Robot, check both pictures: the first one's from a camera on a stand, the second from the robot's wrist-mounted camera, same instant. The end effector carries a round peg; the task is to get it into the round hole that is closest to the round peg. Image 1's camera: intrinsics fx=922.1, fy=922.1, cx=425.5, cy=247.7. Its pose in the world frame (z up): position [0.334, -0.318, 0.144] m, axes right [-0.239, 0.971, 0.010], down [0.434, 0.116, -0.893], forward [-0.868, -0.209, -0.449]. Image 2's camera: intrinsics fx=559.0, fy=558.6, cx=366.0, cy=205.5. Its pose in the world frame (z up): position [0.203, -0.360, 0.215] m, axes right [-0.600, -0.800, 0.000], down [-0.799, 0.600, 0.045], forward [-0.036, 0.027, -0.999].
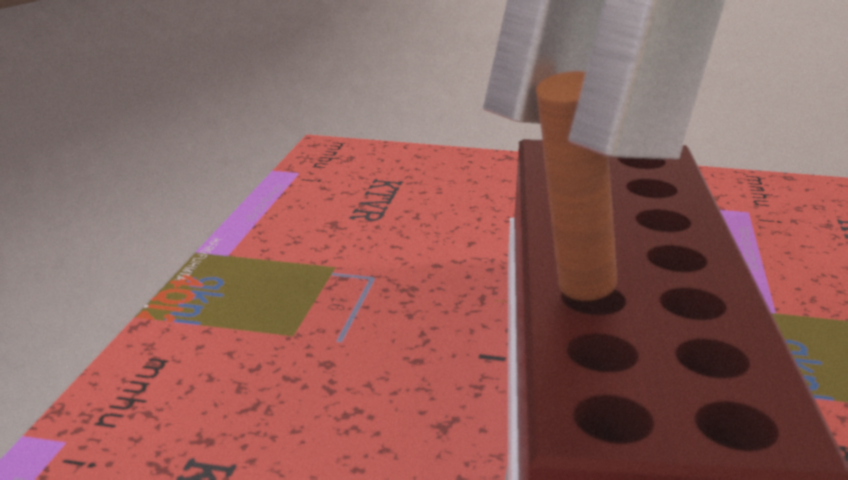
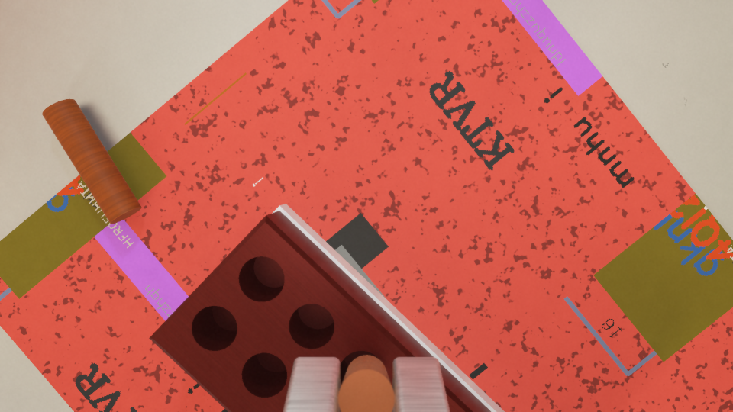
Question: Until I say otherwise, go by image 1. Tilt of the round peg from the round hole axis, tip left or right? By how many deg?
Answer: right, 9°
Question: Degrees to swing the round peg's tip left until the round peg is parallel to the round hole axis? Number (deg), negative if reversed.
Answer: +9
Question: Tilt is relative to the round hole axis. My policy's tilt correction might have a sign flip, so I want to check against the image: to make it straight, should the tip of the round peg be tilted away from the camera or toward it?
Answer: The tip should be tilted toward the camera.
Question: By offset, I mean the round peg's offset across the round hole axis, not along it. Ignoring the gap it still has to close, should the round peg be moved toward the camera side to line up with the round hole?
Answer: Yes
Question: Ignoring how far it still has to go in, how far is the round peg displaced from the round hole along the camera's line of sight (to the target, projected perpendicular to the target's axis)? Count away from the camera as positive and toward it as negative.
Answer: +1 mm
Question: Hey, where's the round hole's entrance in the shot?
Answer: x=593, y=298
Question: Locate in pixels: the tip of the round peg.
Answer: x=587, y=281
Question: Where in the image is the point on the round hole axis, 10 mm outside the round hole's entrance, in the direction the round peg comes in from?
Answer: x=597, y=257
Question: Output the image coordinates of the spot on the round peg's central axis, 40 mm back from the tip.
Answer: x=572, y=117
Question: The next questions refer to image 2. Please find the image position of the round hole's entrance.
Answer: x=361, y=373
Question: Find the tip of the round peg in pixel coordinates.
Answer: x=366, y=376
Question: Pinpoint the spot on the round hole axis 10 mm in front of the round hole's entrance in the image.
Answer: x=361, y=385
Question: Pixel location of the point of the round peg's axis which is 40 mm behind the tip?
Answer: x=366, y=394
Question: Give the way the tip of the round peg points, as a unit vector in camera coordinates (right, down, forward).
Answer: [0.00, 0.19, 0.98]
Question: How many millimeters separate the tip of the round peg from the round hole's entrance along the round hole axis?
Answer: 4 mm
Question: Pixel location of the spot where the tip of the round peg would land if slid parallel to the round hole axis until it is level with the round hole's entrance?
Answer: x=366, y=371
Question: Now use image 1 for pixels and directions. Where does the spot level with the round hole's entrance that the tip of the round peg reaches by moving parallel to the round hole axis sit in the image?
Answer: x=586, y=296
